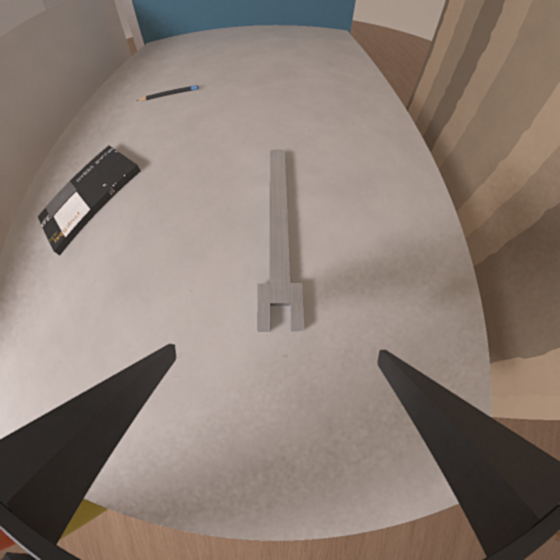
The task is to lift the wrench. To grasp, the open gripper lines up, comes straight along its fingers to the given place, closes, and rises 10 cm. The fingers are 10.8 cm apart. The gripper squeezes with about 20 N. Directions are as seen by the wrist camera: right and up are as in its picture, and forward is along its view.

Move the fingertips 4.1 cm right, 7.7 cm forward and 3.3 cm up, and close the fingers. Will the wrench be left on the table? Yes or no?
Yes
